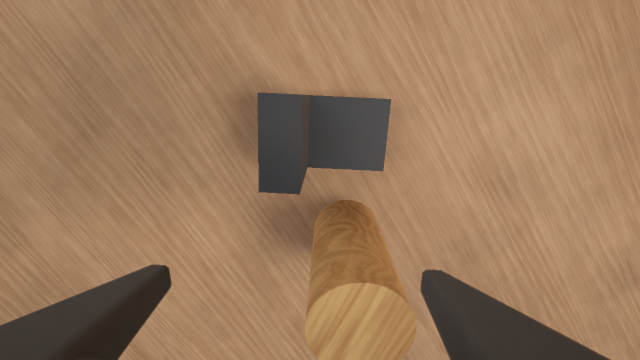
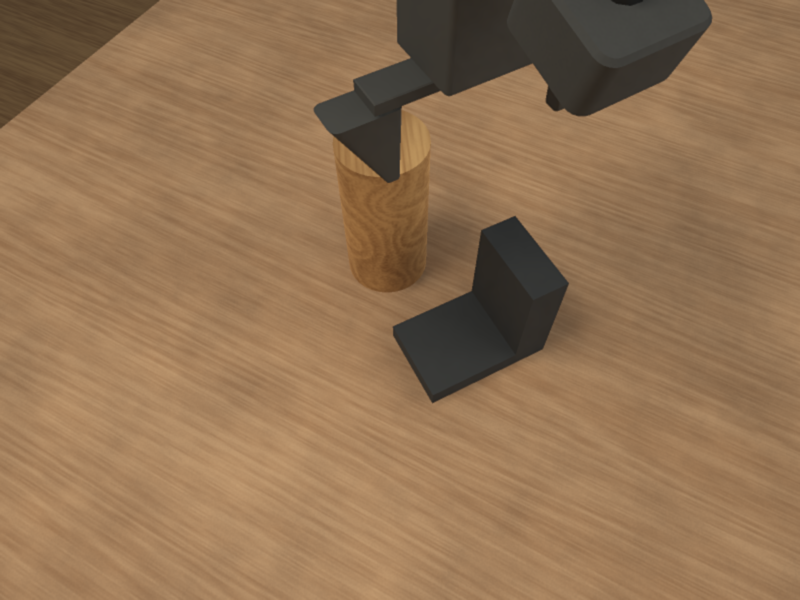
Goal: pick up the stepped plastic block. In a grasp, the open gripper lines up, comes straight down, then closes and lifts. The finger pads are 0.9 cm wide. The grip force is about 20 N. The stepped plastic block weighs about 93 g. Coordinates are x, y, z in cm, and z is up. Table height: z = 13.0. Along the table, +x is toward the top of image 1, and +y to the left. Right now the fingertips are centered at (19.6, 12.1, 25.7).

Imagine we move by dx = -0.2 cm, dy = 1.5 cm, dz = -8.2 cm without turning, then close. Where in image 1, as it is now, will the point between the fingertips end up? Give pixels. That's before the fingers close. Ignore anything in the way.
(284, 198)

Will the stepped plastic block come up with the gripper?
No
